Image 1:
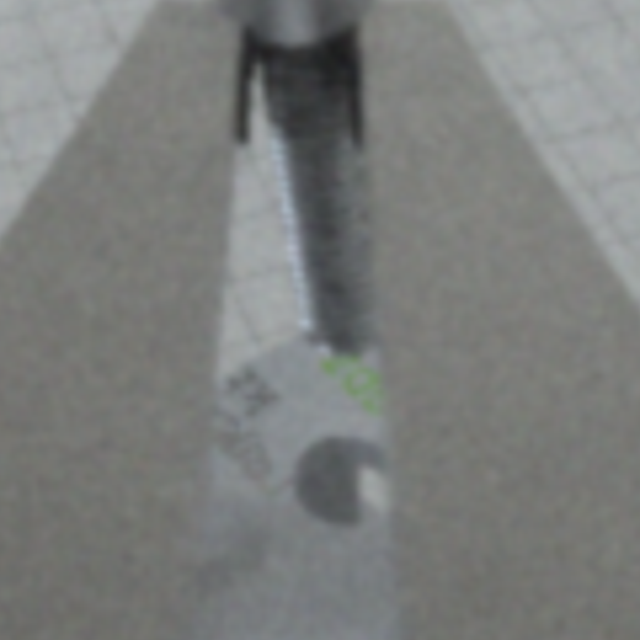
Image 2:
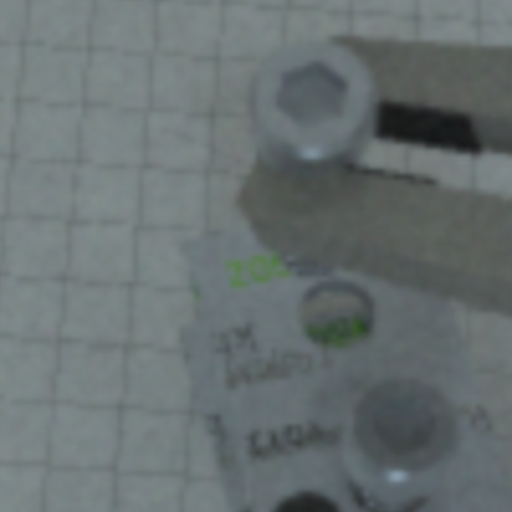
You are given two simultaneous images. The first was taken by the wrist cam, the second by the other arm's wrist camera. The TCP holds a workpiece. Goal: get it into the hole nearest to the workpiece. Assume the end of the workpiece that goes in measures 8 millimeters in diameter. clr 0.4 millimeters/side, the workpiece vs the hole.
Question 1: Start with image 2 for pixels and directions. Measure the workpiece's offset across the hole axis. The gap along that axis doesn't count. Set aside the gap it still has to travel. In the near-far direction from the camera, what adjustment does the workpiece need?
Move it nearer the camera.
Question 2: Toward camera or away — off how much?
1.5 mm away from the camera.
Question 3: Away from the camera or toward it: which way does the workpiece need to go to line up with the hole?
toward
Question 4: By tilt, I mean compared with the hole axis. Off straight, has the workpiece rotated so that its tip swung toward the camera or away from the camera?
Away from the camera
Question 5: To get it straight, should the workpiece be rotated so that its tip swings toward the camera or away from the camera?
Toward the camera
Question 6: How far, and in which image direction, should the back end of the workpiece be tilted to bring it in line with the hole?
3° to the right
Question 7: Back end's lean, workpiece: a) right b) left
b
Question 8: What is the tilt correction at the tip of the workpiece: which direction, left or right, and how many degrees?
Left, 3°
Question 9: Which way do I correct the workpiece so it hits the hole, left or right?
right
